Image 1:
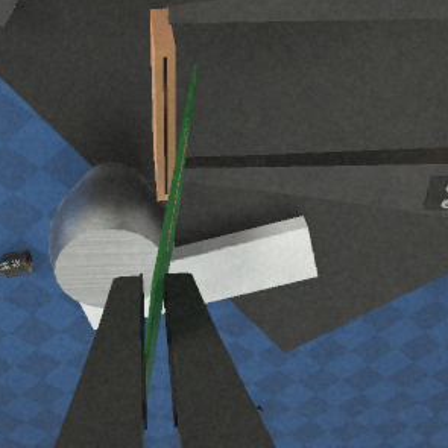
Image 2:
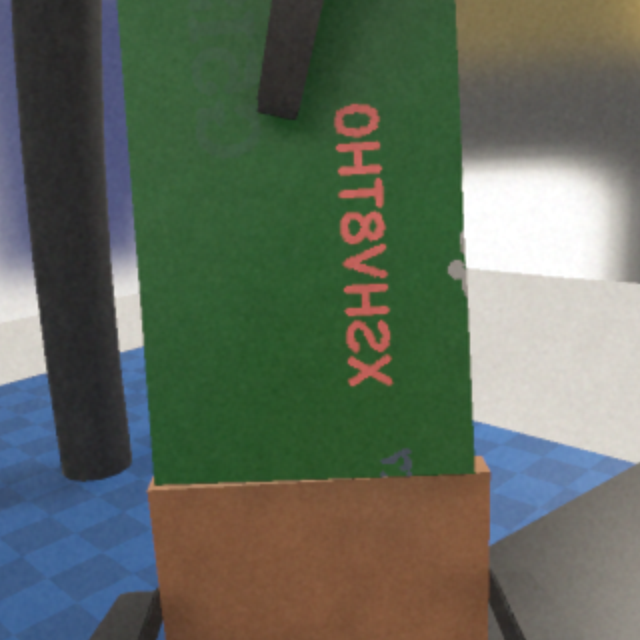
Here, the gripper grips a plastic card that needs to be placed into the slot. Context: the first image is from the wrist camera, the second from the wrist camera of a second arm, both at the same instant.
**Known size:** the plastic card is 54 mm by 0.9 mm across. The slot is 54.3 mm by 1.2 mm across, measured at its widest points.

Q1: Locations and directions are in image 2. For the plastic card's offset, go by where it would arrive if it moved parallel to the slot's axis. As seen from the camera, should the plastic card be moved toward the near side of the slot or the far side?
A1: far
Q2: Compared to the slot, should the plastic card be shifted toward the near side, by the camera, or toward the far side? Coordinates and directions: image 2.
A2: Toward the far side, 6.9 mm.
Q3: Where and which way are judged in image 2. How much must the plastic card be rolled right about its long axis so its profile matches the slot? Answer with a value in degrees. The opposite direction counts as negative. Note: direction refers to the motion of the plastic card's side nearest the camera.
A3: 5
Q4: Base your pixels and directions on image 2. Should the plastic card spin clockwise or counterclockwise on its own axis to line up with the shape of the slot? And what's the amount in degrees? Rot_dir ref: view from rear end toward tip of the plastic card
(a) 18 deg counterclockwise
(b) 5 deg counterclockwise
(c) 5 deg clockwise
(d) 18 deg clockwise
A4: b
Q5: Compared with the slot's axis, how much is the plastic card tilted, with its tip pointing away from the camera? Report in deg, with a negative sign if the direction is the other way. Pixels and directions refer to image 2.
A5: -11
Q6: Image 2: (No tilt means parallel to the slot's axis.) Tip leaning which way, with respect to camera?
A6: Toward the camera.
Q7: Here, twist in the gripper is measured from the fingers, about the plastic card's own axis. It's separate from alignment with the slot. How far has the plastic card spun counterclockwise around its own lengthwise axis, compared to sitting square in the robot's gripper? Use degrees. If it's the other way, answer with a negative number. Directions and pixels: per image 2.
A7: -6
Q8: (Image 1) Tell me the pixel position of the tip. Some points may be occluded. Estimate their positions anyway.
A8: [187, 136]
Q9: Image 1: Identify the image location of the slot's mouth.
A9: [165, 130]
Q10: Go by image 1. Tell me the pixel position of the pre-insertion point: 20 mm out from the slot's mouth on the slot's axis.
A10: [170, 166]
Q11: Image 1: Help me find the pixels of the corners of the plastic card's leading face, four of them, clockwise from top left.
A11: [193, 68], [196, 68], [180, 196], [178, 195]
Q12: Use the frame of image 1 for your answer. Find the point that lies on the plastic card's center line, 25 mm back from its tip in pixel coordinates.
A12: [178, 184]
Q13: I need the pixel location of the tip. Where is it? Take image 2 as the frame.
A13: [312, 479]
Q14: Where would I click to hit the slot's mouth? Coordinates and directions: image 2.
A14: [318, 472]
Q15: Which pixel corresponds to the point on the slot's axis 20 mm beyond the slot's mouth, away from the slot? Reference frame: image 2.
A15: [313, 365]
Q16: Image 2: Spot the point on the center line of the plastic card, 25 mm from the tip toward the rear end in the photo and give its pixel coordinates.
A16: [303, 331]
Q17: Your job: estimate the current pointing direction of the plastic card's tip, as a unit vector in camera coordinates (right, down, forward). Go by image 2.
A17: [0.06, 1.00, 0.08]
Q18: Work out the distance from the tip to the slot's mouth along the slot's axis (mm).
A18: 2.2
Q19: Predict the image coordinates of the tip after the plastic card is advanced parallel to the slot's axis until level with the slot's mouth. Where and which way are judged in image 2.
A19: [312, 491]
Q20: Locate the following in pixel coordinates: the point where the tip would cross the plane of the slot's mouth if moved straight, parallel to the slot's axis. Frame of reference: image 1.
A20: [186, 132]
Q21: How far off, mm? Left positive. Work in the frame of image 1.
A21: -6.7 mm
